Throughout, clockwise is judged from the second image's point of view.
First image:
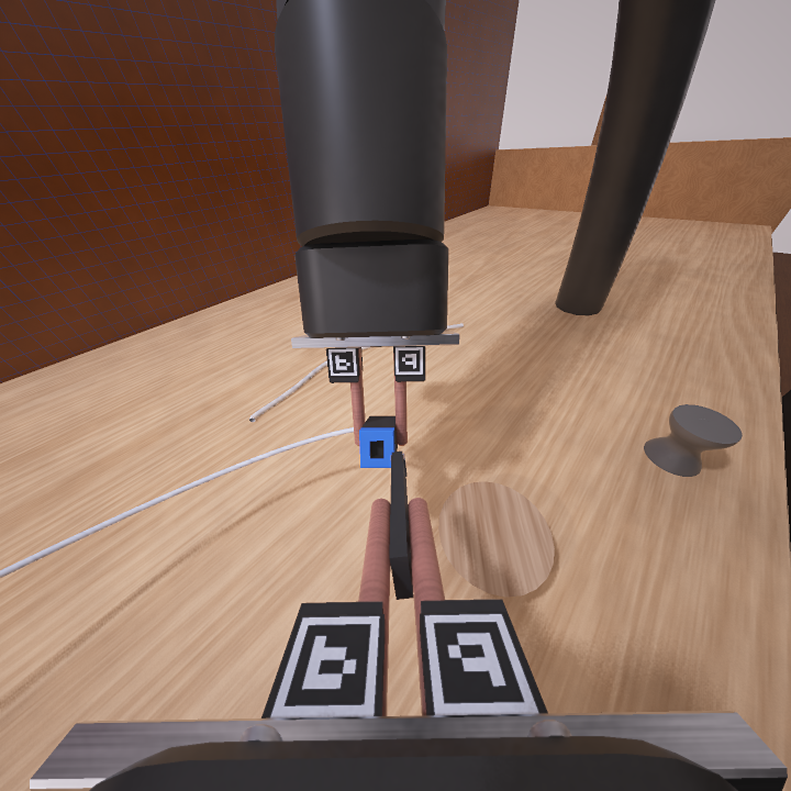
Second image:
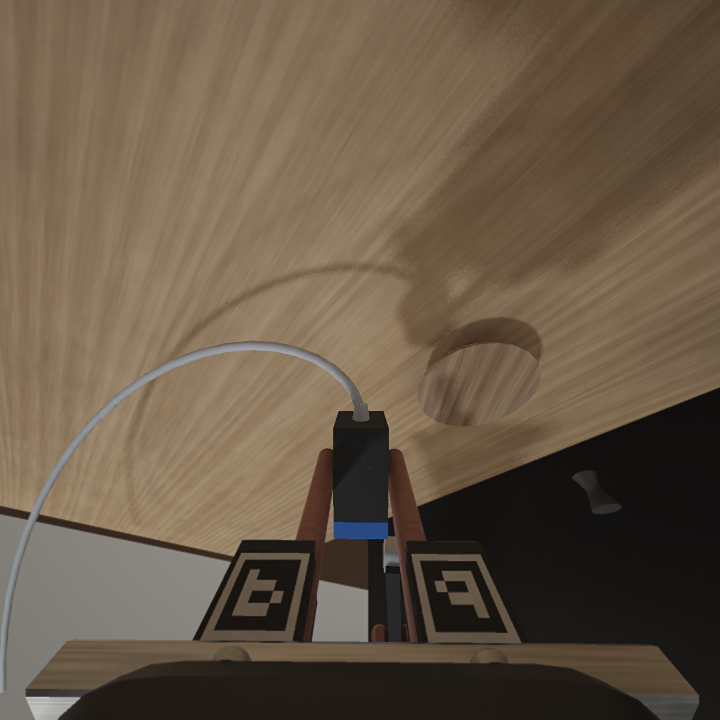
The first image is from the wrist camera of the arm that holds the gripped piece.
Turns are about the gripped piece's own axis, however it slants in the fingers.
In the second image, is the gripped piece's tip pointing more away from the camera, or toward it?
toward
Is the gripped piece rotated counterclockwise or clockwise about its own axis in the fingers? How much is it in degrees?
6° clockwise
